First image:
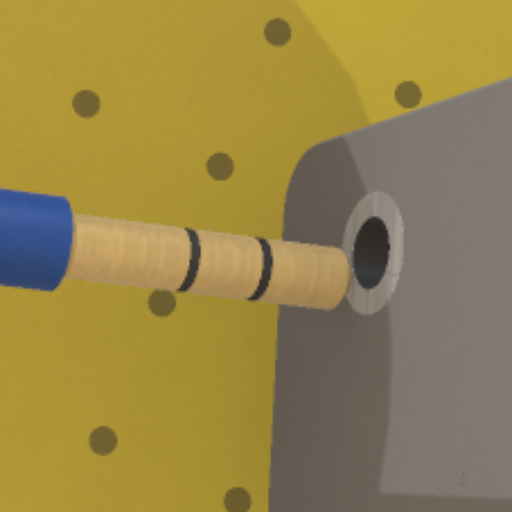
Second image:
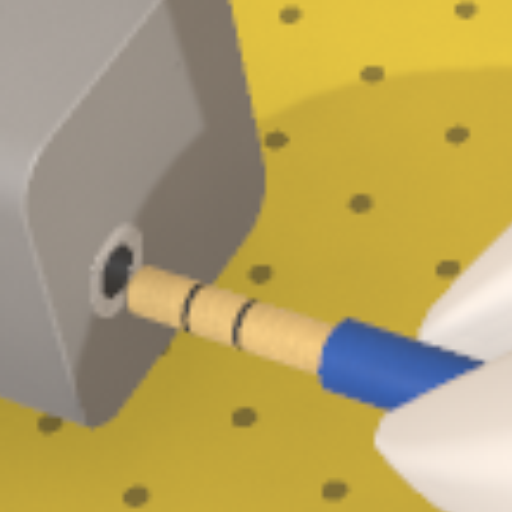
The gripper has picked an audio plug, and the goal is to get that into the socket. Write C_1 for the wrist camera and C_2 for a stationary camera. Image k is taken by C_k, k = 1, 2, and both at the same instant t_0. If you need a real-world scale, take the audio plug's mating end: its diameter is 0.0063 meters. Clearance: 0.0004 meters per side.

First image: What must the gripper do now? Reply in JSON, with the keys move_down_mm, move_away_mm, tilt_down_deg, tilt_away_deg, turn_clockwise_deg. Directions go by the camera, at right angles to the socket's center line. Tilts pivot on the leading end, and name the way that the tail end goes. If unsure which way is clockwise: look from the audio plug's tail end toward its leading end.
{"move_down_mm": -2.9, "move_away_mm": -5.1, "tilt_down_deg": 3, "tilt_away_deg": 3, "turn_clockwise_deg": 0}
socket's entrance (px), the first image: (371, 253)
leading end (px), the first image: (339, 279)
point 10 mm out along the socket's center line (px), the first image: (271, 245)
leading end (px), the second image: (136, 288)
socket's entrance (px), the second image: (116, 271)
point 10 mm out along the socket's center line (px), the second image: (186, 294)
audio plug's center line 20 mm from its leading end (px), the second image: (270, 332)
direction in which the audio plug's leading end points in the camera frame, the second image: [-0.90, -0.29, 0.33]
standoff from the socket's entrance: 0.3 mm
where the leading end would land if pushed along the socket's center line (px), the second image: (134, 287)
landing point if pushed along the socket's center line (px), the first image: (342, 280)
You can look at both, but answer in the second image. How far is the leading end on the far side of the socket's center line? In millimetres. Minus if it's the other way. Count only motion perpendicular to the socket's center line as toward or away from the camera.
5.8
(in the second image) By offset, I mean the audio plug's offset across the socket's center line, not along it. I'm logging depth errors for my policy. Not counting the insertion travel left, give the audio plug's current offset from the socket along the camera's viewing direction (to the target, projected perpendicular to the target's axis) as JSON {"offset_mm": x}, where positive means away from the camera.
{"offset_mm": 5.8}
